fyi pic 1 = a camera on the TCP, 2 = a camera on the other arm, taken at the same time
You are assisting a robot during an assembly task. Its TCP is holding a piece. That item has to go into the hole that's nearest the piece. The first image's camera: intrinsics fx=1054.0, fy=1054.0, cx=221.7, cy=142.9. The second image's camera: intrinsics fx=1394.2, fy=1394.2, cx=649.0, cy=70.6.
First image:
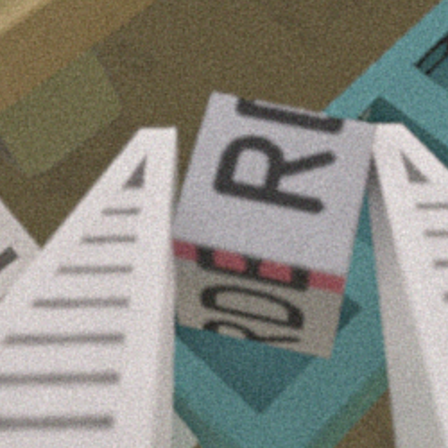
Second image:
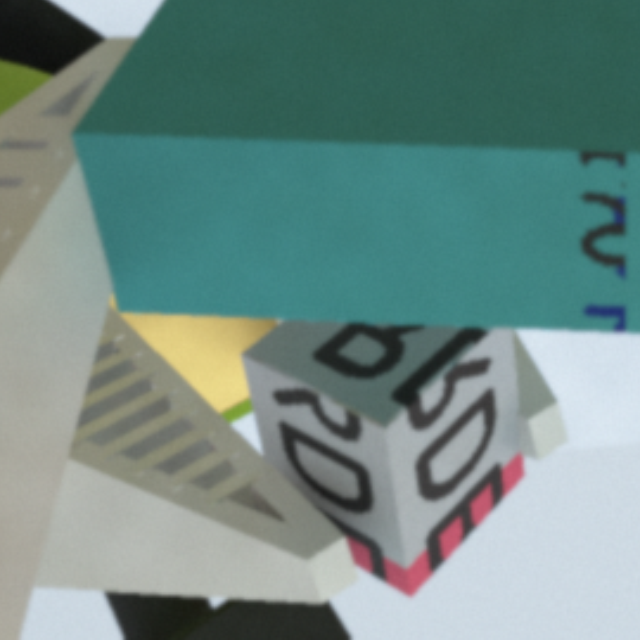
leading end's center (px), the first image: (270, 273)
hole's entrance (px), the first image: (256, 310)
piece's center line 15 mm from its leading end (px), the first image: (274, 206)
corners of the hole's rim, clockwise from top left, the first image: (150, 312), (253, 214), (362, 308), (259, 416)
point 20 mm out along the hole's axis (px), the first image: (258, 239)
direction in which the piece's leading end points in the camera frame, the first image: [0.02, 0.53, 0.85]
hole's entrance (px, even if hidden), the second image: (354, 211)
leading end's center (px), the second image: (377, 331)
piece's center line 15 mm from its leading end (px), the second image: (396, 457)
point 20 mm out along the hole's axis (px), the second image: (379, 395)
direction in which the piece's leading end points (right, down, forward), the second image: [-0.01, -0.85, -0.52]
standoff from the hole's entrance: 14.4 mm
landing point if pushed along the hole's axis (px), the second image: (359, 196)
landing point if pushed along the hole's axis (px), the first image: (268, 320)
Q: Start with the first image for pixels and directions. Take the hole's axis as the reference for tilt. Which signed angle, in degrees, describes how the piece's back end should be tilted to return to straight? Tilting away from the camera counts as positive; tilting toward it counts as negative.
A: -2°
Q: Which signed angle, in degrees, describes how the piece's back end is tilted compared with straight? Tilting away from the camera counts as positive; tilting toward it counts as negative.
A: +2°
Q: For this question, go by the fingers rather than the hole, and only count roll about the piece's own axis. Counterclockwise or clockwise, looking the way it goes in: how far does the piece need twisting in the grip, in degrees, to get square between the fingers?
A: counterclockwise, 15 degrees
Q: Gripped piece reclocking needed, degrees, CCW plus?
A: +15°
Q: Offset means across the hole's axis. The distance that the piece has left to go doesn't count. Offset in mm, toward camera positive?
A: 1.3 mm
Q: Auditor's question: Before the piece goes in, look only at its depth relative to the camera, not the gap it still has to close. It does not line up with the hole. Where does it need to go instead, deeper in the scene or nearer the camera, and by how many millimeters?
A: Deeper in the scene, 1.3 mm
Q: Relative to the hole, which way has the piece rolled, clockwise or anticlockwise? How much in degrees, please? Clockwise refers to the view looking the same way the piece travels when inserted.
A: 30 deg anticlockwise
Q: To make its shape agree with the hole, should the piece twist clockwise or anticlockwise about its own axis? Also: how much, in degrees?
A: 30 deg clockwise
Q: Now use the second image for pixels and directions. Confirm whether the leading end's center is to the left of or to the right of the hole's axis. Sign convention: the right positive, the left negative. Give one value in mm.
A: 0.6
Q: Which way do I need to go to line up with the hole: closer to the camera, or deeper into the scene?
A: Closer to the camera.
